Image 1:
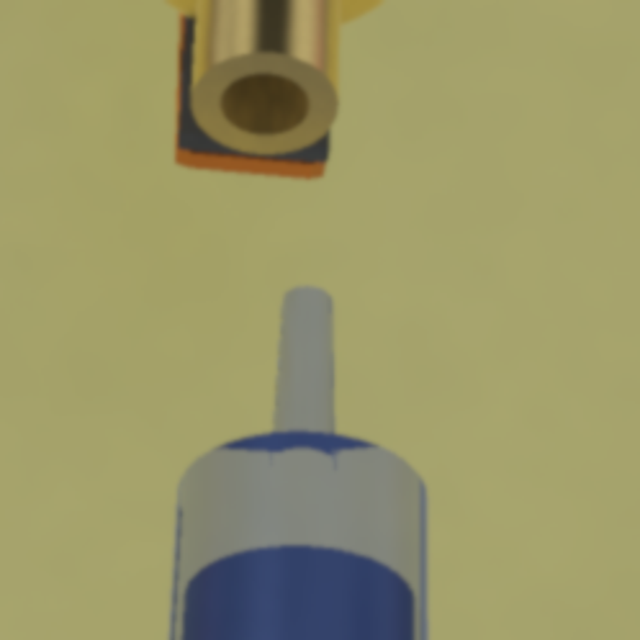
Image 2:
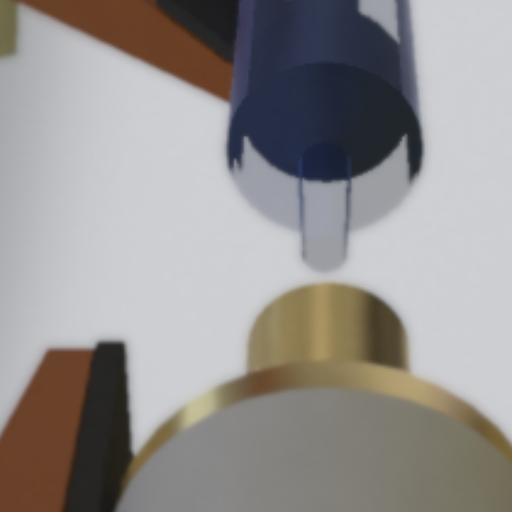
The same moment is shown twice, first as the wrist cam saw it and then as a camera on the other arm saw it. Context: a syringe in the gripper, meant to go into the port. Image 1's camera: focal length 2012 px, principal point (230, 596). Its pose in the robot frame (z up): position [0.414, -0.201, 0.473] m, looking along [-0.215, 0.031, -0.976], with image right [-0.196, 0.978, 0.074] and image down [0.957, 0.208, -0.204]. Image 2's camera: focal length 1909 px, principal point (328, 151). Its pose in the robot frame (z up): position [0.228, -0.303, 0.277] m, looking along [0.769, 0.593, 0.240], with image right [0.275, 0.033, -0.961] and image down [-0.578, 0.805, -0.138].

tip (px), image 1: (307, 301)
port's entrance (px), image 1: (264, 104)
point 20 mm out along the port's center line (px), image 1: (257, 290)
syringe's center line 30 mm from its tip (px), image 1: (298, 624)
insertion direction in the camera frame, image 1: [0.04, -0.88, 0.47]
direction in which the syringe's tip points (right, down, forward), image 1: [0.04, -0.88, 0.47]
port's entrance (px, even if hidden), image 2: (328, 350)
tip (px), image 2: (324, 254)
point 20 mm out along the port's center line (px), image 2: (328, 219)
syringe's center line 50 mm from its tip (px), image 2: (325, 17)
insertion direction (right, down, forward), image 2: [0.00, 0.48, -0.88]
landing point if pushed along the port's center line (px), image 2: (324, 393)
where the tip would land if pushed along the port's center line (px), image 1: (312, 106)
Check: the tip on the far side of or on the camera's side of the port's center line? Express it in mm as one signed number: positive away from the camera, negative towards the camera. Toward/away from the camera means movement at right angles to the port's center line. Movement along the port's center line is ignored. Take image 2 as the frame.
4.2
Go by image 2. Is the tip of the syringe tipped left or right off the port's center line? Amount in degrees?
0 degrees
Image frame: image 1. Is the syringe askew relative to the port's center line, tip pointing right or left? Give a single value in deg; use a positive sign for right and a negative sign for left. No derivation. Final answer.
0
